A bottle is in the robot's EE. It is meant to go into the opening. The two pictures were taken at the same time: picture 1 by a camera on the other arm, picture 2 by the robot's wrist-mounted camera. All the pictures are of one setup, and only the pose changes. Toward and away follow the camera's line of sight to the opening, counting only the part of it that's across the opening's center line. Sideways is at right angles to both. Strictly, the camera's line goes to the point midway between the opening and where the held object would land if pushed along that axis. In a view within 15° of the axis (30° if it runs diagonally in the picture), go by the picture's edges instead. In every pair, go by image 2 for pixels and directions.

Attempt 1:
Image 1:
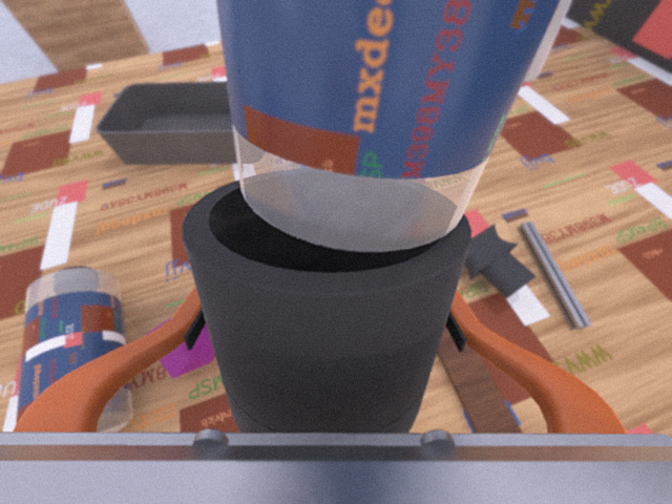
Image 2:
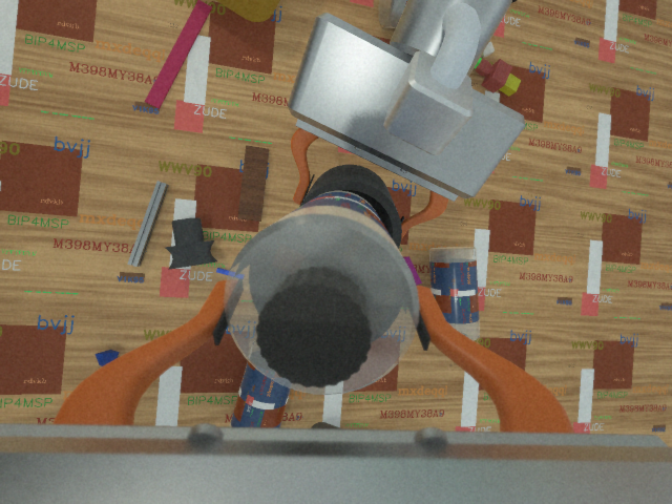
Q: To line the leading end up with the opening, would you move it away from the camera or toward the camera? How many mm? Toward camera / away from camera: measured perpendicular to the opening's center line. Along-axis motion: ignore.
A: away, 3 mm
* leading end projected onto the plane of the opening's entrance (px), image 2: (339, 230)
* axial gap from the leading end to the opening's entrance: 6 mm

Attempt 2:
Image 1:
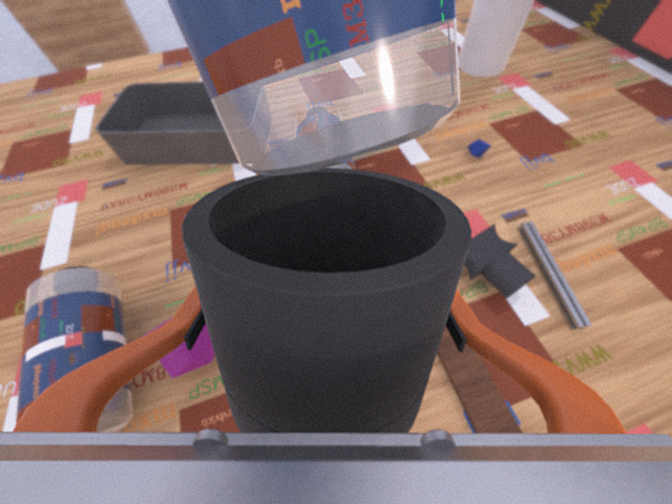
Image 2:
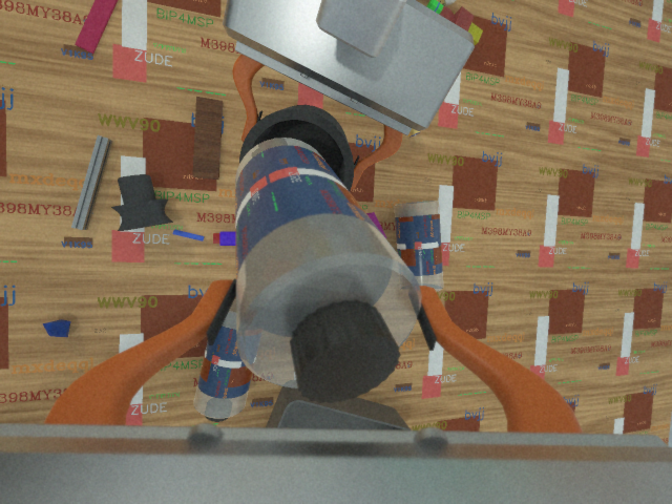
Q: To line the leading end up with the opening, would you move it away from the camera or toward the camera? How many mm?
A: toward, 6 mm
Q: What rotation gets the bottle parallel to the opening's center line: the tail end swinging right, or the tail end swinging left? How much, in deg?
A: left, 16.9 degrees
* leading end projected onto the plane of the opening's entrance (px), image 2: (288, 177)
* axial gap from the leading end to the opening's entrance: 18 mm
